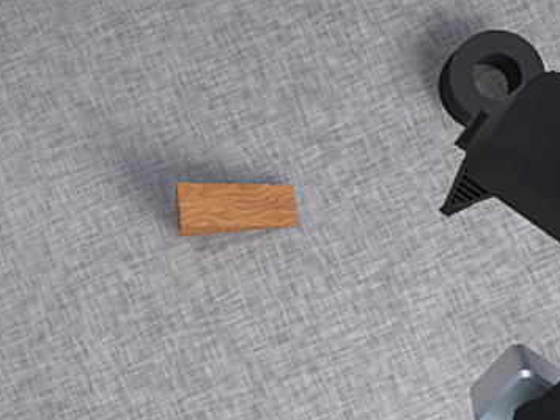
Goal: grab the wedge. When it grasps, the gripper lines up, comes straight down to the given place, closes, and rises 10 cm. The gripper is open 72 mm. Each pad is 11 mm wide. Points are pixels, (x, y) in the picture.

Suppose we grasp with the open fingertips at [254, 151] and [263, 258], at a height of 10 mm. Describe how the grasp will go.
It's held firmly, and lifts cleanly.
